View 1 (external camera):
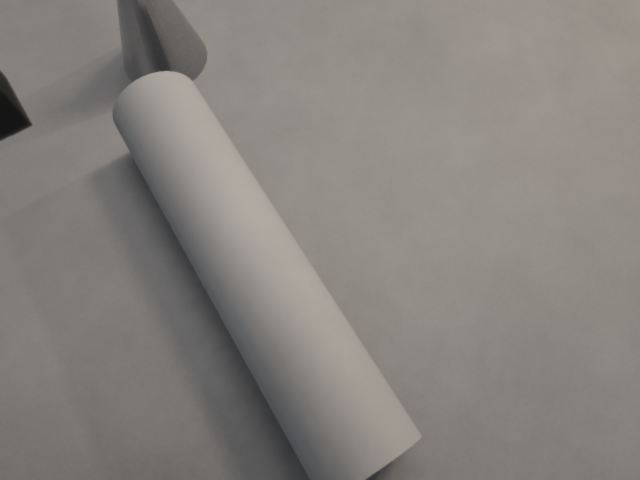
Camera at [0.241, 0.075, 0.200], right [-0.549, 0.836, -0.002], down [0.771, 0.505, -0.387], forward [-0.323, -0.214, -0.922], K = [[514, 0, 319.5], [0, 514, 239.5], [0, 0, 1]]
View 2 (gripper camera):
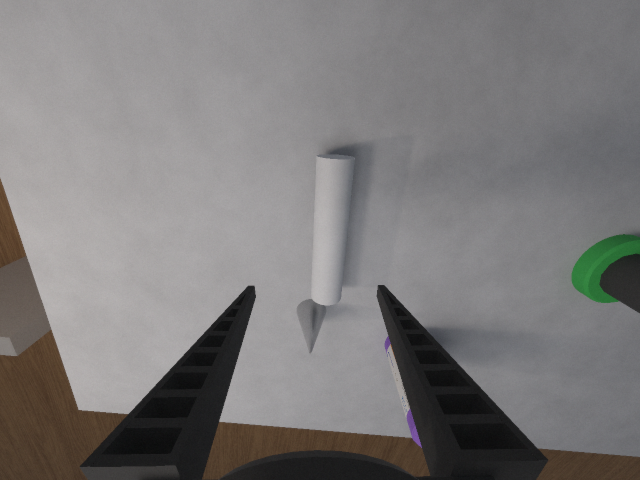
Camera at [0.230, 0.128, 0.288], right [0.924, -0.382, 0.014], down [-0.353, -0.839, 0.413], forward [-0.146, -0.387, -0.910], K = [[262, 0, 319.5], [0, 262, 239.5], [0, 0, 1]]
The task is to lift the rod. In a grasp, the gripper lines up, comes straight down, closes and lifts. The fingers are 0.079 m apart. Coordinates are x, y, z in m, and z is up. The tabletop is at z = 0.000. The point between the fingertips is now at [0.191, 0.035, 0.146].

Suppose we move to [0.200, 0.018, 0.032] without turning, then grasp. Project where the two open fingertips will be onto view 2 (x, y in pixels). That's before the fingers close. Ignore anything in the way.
[292, 237] and [366, 237]

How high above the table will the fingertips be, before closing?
0.032 m

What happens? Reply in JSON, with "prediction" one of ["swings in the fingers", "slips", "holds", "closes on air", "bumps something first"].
{"prediction": "slips"}
